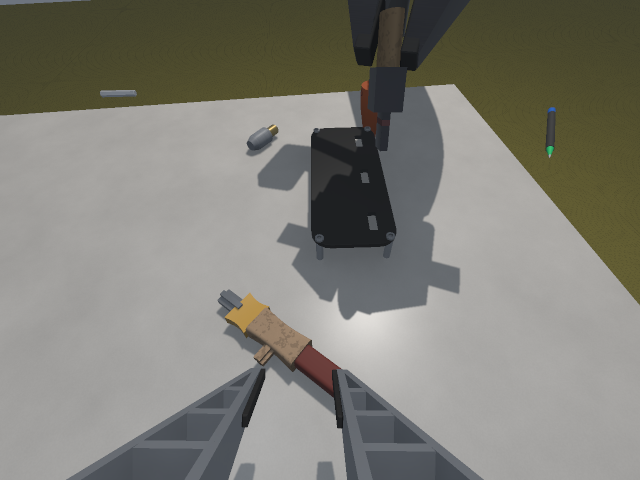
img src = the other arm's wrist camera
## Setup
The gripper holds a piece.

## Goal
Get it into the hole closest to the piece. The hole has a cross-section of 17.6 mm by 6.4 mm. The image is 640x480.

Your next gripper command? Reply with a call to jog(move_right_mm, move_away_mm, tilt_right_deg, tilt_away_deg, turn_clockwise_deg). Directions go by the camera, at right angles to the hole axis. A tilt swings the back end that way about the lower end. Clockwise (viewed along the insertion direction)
jog(1.4, -1.1, 3, -22, 0)
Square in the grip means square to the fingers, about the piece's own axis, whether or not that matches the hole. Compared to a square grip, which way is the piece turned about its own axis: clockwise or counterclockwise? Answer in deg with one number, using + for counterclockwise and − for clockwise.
21
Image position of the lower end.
(381, 148)
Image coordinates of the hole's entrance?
(372, 220)
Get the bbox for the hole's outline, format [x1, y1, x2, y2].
[367, 212, 379, 230]
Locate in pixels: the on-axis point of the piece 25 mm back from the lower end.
(384, 101)
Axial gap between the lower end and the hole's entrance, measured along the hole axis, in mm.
58 mm
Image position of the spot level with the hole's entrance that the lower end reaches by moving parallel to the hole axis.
(371, 219)
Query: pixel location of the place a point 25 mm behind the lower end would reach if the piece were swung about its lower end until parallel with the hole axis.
(386, 106)
